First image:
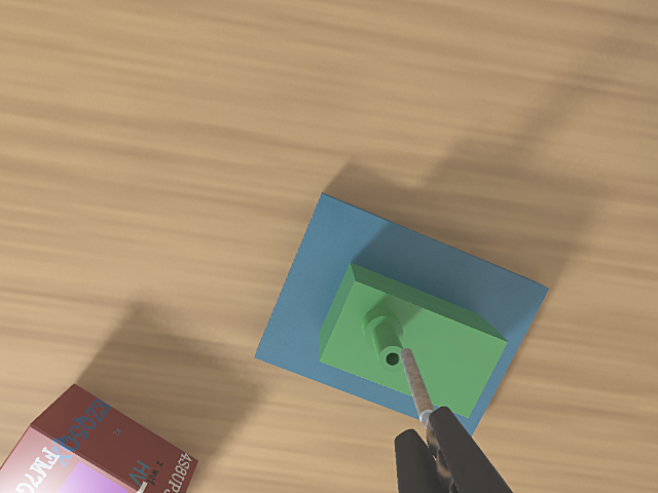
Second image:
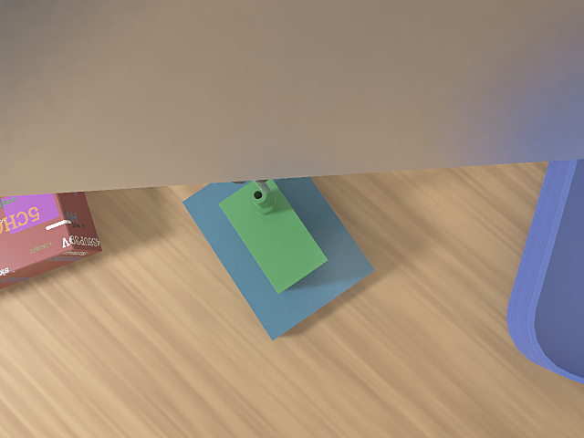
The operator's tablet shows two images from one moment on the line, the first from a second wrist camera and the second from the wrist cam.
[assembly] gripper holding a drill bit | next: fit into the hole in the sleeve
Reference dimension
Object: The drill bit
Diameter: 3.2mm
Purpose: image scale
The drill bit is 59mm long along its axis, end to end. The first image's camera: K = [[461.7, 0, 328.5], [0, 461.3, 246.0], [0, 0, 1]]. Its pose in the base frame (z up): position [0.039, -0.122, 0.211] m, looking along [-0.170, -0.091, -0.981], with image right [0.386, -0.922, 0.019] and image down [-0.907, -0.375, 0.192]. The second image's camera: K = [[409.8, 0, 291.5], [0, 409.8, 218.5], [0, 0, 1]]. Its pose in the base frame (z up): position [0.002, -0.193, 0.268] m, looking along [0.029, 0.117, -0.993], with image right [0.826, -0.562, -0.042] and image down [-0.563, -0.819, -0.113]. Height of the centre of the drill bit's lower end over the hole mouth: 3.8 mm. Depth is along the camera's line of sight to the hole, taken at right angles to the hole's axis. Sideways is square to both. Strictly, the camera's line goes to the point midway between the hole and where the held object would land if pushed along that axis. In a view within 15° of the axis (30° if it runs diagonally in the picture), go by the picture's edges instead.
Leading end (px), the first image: (406, 353)
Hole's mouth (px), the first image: (392, 359)
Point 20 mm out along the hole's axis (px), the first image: (407, 401)
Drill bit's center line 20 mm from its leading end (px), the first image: (421, 398)
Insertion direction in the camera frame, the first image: [-0.02, -0.19, 0.98]
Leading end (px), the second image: (266, 190)
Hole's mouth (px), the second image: (258, 194)
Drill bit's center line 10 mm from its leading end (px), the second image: (262, 185)
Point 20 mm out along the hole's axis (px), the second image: (251, 185)
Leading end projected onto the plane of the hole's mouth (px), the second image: (267, 192)
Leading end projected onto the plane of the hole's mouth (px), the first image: (403, 347)
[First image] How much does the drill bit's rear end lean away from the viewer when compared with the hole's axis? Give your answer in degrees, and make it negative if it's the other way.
0
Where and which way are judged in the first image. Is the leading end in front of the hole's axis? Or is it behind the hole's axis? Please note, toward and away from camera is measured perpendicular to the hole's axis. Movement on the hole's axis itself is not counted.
In front
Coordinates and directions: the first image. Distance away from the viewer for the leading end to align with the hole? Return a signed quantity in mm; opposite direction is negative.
1.9
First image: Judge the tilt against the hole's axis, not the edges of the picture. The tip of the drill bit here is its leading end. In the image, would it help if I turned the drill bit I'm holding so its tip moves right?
No
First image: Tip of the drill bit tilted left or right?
Right
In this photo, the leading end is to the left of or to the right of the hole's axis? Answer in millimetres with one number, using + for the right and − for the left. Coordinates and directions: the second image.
3.8
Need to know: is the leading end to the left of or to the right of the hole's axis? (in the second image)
Right
